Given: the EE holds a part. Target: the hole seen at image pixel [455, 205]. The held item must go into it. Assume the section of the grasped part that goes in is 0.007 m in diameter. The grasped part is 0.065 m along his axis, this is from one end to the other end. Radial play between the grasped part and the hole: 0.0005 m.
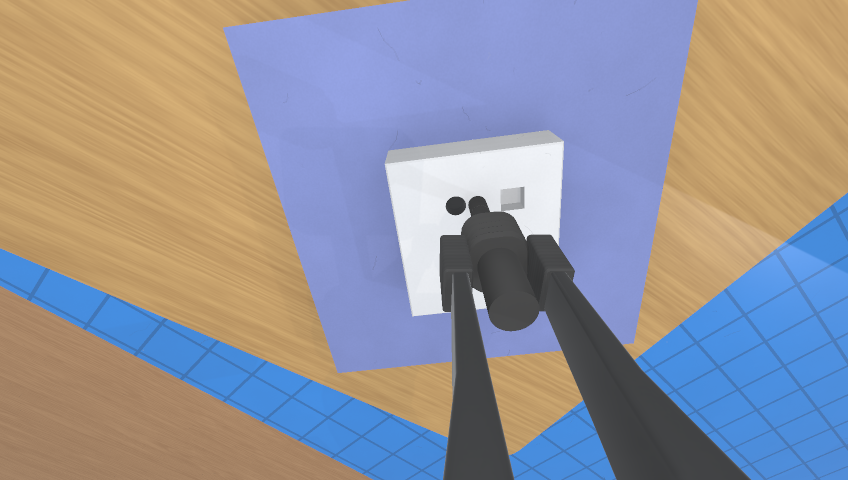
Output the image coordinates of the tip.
[477, 204]
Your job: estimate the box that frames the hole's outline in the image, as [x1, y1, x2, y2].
[445, 196, 466, 215]
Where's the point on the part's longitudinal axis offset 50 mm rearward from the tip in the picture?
[501, 275]
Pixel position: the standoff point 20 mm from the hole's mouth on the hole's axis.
[460, 228]
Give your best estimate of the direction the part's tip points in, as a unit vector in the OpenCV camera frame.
[-0.01, -0.48, 0.88]
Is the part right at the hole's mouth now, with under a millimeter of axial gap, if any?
yes
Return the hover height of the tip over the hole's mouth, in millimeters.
0 mm
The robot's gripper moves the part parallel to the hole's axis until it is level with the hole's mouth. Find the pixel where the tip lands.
[477, 203]
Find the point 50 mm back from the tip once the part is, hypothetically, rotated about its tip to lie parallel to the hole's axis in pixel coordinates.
[501, 275]
